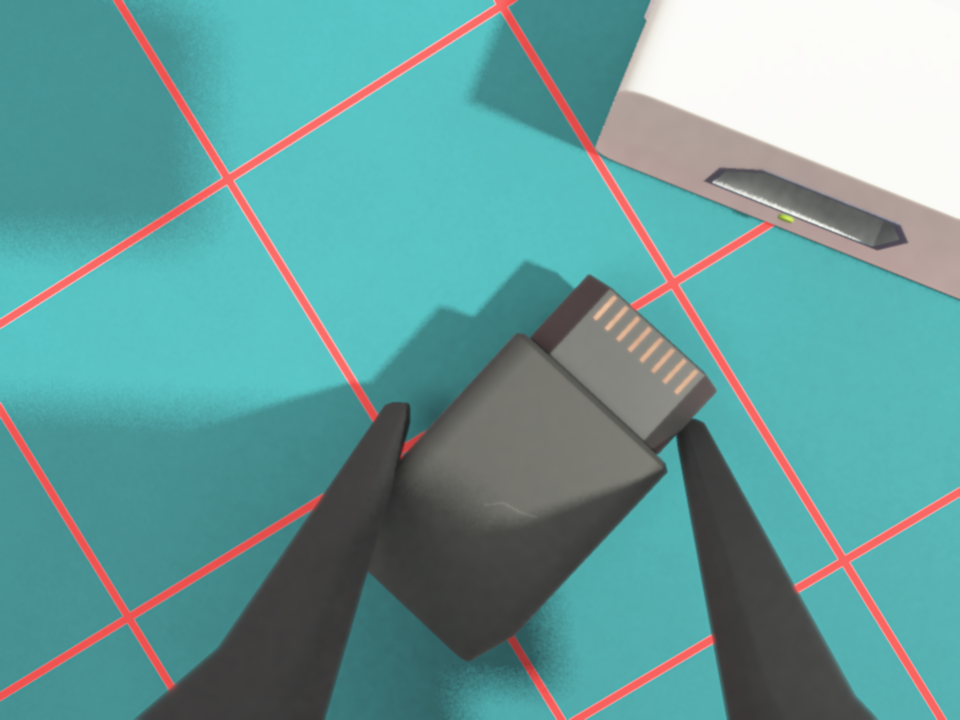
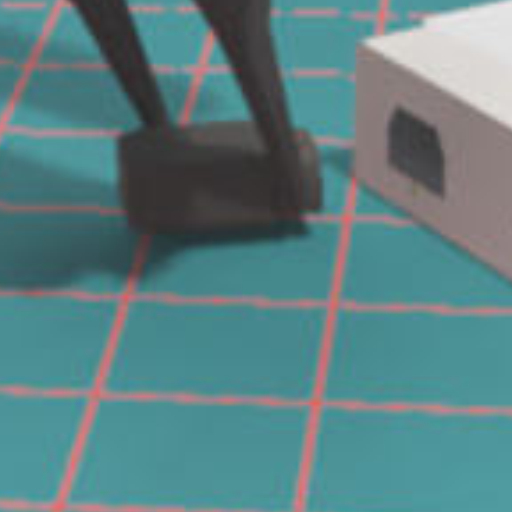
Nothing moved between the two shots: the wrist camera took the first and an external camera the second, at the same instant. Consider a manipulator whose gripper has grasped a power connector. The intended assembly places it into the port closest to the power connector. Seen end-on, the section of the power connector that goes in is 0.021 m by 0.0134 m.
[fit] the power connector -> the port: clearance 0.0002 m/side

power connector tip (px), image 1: x=652, y=331
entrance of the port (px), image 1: x=809, y=206
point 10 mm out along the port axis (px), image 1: x=776, y=286
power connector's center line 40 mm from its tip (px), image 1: x=431, y=568
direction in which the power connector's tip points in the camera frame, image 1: [0.68, -0.74, -0.04]
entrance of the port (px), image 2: x=416, y=149
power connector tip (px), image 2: x=313, y=167
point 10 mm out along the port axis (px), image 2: x=378, y=158
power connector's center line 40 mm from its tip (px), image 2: x=137, y=180
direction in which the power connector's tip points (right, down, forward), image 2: [0.98, -0.09, 0.16]
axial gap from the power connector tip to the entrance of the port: 20 mm
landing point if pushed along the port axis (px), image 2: x=389, y=148
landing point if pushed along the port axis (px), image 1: x=715, y=177
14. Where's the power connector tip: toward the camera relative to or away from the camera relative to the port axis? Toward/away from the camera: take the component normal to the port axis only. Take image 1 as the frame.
away
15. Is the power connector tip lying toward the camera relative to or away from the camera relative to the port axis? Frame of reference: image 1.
away
